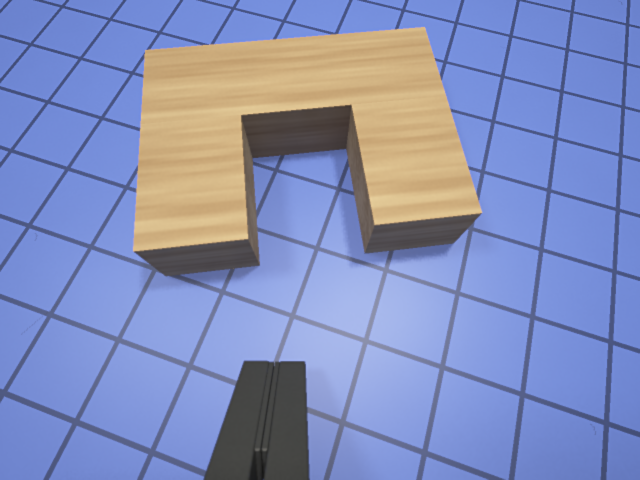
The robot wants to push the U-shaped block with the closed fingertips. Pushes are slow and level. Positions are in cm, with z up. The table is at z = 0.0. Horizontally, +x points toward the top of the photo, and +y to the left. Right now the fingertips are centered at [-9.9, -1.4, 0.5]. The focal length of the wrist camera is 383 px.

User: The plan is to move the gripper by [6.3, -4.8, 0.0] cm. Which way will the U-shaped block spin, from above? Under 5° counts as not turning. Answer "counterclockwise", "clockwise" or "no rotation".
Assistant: counterclockwise

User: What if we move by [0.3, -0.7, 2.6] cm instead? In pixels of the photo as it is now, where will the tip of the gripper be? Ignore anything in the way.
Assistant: [299, 355]
